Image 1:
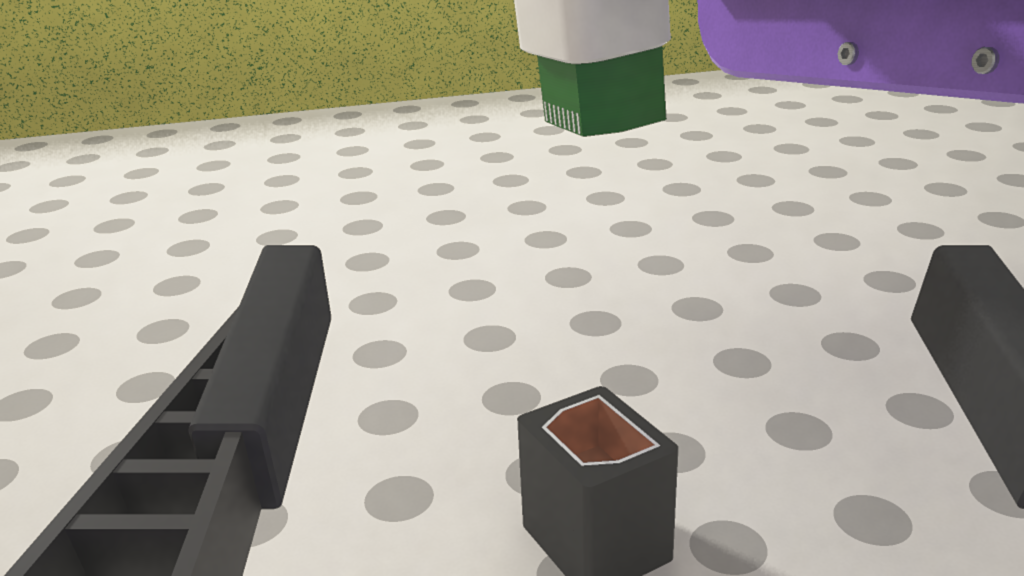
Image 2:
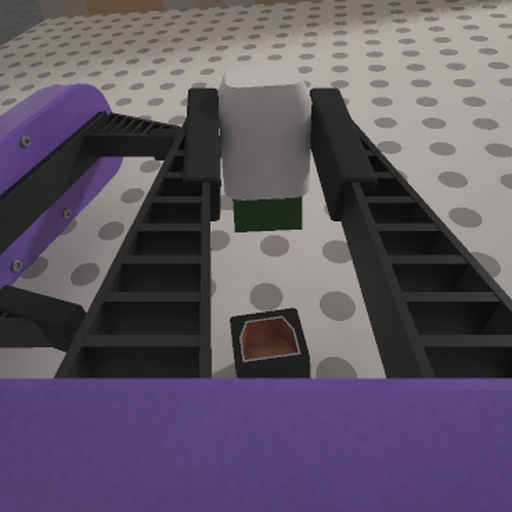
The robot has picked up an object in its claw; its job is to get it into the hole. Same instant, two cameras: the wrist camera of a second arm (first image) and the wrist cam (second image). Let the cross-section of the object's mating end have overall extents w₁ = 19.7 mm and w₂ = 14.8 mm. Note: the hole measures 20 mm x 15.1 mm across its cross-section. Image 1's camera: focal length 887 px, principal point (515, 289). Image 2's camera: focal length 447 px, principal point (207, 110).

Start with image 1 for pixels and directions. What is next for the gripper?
Swing the object's top 5.0° to the right, pivoting on its tip. Roll it 3.8° anticlockwise, as seen from its top. Shift the object 1.0 mm to the left and 4.8 mm toward the viewer. Then slide it straight in.
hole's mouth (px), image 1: (595, 432)
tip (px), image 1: (599, 120)
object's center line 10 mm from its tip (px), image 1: (594, 63)
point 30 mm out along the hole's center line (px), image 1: (594, 302)
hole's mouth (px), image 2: (267, 337)
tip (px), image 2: (265, 215)
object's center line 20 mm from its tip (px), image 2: (264, 160)
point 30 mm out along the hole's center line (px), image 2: (261, 283)
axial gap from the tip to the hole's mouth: 63.9 mm
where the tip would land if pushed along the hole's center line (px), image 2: (278, 344)
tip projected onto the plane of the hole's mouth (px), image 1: (600, 418)
